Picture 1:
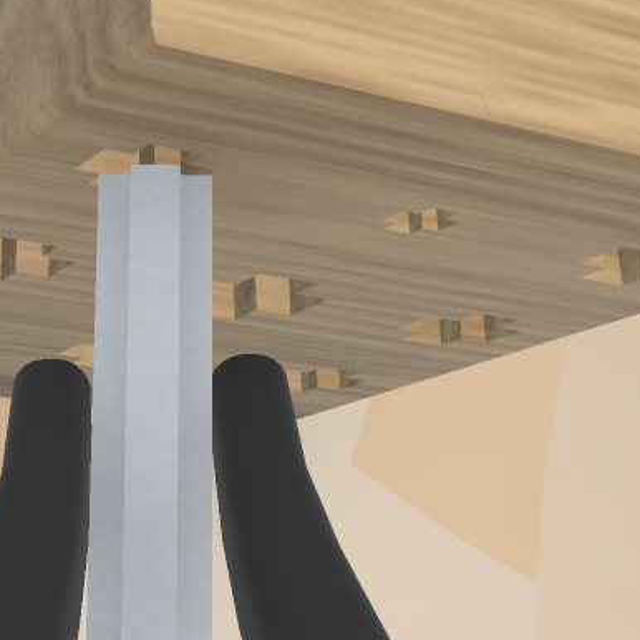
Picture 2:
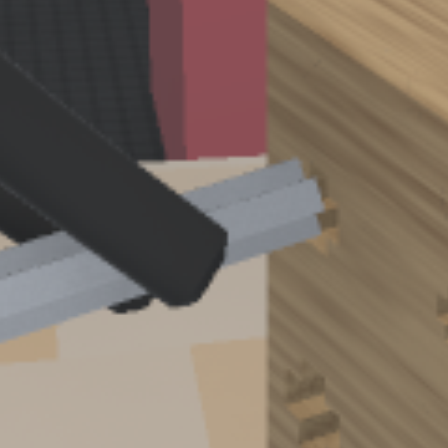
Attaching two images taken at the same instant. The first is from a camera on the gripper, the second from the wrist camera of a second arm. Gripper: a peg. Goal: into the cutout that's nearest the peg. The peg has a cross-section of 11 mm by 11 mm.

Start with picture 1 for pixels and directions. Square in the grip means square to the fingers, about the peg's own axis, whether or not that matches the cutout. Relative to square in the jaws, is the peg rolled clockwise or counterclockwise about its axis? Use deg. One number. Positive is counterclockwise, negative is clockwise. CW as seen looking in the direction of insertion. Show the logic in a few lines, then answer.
Across its tip, its midline runs from (99, 180) to (211, 182)
Square in the fingers, that would run from (99, 180) to (211, 182)
So it's rolled about 0°
=> 0

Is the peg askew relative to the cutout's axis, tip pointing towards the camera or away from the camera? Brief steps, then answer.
If it were straight, the peg would be seen about 70° from end-on
It's seen about 73° from end-on
Its tail end leans 73 - 70 = 3° away from the camera, so its tip points towards the camera
=> towards

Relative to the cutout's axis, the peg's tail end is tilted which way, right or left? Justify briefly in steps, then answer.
Tip at (155, 181)
30 mm back along its center line: (151, 497)
If it were straight, that would be at (161, 495)
The difference has a component of 10.3 px left
At about 11.02 px/mm, that's 10.3 / 11.02 = 0.9 mm
Its tail end leans asin(0.9 / 30) = 2° that way, so its tip points right
=> left

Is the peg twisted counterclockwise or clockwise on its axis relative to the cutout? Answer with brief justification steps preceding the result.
Across its tip, its midline runs from (99, 180) to (211, 182)
Matched to the cutout, that would run from (106, 172) to (203, 190)
So it's rolled about 30° counterclockwise
=> counterclockwise

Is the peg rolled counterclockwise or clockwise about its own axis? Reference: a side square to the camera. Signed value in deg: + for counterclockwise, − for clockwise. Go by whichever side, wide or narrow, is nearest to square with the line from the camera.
0
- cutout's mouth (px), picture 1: (145, 169)
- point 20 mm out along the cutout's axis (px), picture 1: (148, 368)
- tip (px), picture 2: (303, 197)
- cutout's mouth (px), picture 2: (314, 207)
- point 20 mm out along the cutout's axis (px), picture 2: (186, 241)
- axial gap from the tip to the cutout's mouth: 1.9 mm
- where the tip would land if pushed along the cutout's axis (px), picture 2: (314, 194)
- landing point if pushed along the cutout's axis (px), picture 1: (155, 163)

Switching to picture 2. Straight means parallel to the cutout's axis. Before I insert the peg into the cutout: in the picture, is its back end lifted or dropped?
Dropped

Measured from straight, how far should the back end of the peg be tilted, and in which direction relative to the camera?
2°, toward the camera

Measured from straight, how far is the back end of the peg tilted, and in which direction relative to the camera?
2°, away from the camera
